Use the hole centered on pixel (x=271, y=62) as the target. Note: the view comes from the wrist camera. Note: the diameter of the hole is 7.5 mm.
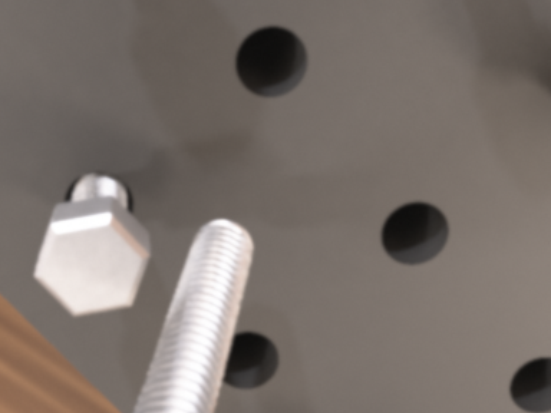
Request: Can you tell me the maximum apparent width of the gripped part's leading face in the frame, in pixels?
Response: 57
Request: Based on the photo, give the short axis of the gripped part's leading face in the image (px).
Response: 49
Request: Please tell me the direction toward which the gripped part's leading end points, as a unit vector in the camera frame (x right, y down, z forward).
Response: [0.20, -0.43, 0.88]
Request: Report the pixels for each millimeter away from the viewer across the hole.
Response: 9.5
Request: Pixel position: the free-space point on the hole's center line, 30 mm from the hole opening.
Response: (321, 148)
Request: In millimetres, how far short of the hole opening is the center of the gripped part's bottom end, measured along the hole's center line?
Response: Hard to tell when looking along the axis: roughly 5 to 16 mm. A look from the side would help.
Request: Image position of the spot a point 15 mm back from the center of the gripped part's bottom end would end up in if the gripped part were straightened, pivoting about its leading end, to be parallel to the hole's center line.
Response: (237, 311)
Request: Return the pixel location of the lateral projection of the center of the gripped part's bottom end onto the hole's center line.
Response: (282, 80)
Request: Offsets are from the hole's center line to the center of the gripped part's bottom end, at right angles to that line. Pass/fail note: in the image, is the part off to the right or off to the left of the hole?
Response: Off to the left
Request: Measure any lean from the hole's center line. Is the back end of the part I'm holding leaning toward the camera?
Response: No.
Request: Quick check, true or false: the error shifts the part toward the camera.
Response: False
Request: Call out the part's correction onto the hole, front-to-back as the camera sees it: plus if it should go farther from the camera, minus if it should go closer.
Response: -14.2 mm
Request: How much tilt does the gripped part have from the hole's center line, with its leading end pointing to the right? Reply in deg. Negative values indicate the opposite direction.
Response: 14.1
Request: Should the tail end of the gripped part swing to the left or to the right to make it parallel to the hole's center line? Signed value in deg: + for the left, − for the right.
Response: -14.1
